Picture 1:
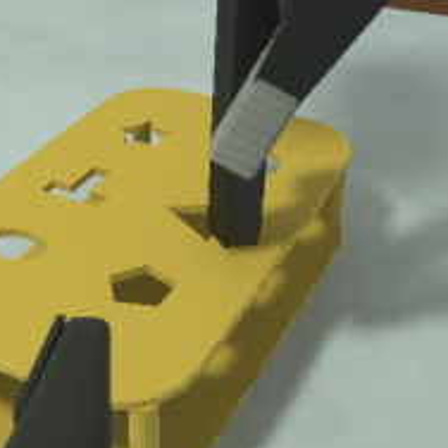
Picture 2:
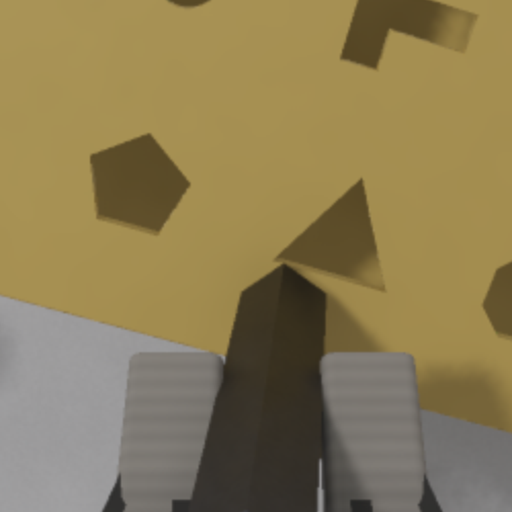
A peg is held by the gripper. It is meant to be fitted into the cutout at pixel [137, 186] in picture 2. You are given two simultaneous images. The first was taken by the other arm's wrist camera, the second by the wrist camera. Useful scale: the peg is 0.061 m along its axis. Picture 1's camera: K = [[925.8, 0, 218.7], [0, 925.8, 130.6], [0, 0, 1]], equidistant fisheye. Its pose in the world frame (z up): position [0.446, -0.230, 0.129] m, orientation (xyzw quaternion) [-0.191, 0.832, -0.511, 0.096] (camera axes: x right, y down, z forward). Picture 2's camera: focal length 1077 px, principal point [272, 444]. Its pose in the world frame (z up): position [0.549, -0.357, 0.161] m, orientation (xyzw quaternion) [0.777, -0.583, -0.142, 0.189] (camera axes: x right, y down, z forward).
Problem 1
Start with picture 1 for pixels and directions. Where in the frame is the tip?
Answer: [235, 233]

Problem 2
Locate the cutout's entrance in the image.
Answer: [141, 285]

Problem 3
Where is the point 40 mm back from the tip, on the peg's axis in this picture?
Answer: [247, 49]

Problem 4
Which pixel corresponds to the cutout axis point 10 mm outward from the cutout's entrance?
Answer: [140, 241]

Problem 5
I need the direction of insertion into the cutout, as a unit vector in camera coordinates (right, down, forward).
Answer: [-0.04, 0.89, 0.46]

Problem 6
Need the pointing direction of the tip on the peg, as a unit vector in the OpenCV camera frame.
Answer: [-0.04, 0.86, 0.51]

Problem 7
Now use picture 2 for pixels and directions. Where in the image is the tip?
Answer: [283, 304]

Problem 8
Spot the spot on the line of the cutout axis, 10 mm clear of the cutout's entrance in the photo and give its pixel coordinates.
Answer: [127, 207]

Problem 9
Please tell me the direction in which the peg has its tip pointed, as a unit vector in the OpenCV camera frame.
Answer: [0.06, -0.47, 0.88]

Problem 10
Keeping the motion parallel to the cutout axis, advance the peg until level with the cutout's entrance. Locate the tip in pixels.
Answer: [283, 300]

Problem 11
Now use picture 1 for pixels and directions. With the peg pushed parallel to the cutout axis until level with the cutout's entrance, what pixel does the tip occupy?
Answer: [235, 240]

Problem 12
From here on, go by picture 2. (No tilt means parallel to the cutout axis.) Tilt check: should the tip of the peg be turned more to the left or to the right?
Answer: left

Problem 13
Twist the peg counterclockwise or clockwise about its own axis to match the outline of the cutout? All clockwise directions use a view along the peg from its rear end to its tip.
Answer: Clockwise

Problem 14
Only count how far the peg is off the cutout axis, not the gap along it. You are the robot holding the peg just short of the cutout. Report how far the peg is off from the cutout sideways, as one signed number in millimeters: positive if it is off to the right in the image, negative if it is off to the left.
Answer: +20.9 mm

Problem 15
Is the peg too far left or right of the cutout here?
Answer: right

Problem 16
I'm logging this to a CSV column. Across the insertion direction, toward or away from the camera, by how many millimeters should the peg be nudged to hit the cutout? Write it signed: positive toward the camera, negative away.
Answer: 11.4

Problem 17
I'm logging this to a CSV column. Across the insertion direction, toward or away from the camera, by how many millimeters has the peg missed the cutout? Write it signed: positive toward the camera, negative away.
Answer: -11.4

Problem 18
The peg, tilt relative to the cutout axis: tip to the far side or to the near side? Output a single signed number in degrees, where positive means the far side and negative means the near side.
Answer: -1

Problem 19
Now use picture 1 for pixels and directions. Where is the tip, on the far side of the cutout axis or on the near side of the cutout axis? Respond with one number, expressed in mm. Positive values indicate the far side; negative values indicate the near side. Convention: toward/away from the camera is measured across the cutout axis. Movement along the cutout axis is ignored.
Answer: 15.9

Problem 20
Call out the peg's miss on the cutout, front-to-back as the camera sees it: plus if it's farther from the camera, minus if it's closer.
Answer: +15.9 mm
